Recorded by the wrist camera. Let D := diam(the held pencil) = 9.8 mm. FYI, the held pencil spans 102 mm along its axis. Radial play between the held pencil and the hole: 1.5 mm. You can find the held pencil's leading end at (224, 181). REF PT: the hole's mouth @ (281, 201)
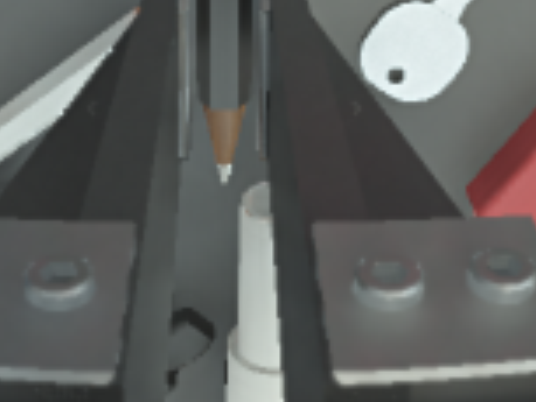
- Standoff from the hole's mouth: 4.6 mm
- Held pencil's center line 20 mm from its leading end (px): (224, 89)
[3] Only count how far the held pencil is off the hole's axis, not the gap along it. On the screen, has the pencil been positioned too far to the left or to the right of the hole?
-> It has been positioned too far to the left.
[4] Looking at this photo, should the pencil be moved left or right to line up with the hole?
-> It should be moved right.
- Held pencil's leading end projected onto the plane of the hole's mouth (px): (223, 201)
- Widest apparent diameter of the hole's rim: 66 px
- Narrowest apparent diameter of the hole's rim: 36 px
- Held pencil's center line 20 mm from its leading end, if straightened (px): (225, 89)
